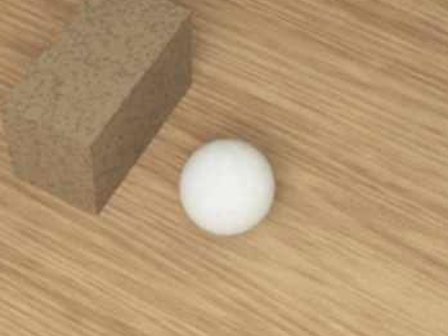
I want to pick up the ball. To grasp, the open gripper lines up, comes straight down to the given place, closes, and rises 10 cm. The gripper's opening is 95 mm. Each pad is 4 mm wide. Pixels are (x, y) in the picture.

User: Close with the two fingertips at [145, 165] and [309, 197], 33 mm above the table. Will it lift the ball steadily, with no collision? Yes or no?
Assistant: Yes
